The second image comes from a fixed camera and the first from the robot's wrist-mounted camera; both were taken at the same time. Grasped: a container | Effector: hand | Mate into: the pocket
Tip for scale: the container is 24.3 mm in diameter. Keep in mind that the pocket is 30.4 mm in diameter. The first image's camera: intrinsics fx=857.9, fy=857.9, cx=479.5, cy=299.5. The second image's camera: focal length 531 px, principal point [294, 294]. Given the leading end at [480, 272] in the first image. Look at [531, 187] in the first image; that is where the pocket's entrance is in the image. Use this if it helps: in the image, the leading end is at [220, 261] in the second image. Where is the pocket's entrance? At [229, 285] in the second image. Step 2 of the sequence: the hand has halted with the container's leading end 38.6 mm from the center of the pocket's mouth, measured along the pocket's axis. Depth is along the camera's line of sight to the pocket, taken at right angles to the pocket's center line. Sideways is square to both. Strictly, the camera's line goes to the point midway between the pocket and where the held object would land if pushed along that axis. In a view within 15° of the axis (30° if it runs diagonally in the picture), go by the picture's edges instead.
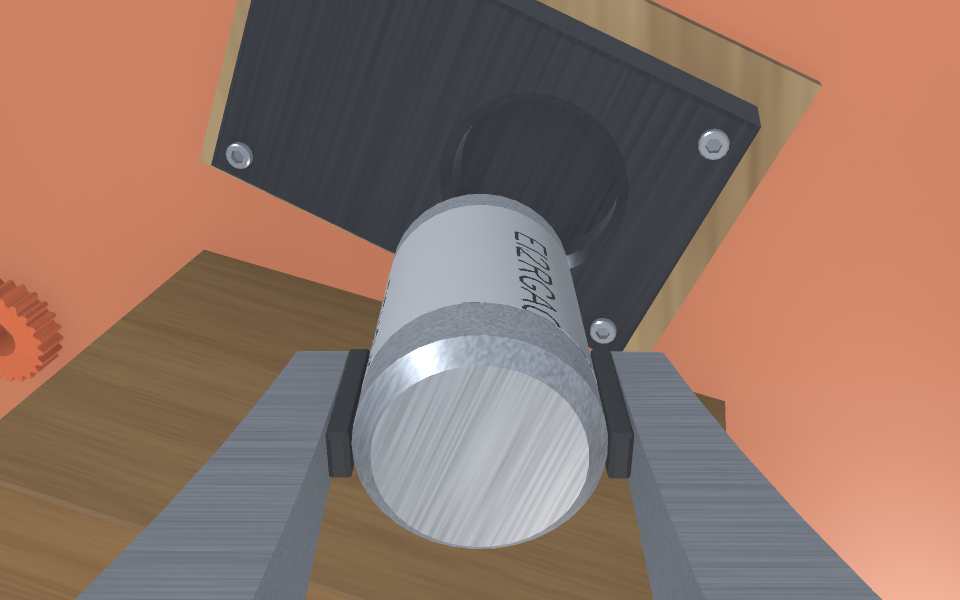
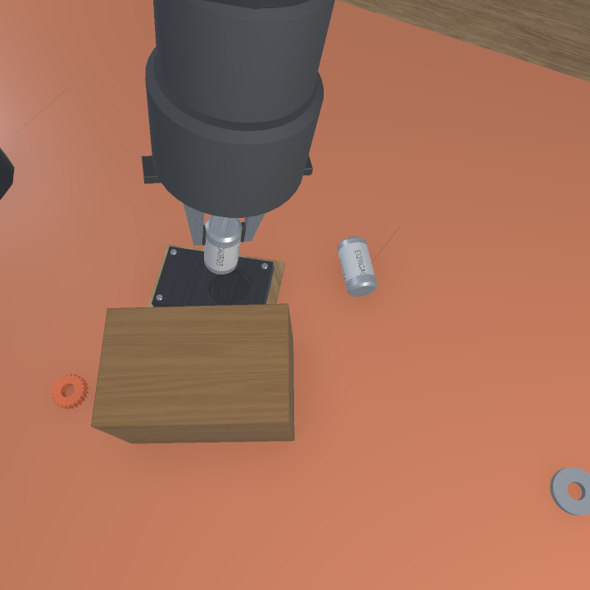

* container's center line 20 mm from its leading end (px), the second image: [222, 246]
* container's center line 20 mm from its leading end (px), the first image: [480, 339]
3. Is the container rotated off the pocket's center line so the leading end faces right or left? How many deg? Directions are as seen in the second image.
13.4° left
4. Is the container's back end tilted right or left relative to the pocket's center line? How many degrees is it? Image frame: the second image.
13.4° right
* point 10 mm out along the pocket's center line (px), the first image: [521, 208]
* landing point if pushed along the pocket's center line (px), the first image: [529, 177]
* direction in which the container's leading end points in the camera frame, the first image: [0.00, -0.42, 0.91]
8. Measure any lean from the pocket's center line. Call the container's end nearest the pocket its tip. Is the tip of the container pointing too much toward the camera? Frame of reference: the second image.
Yes
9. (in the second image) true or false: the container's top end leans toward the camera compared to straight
false
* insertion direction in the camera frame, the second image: [0.04, 0.39, 0.92]
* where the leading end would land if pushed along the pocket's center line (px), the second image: [228, 283]
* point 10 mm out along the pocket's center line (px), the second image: [228, 280]
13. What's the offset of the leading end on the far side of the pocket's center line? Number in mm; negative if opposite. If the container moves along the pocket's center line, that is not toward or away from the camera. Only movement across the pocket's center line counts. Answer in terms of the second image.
2
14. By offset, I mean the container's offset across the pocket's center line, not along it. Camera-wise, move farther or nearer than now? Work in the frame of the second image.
Nearer
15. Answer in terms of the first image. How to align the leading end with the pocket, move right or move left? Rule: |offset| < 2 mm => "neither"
neither
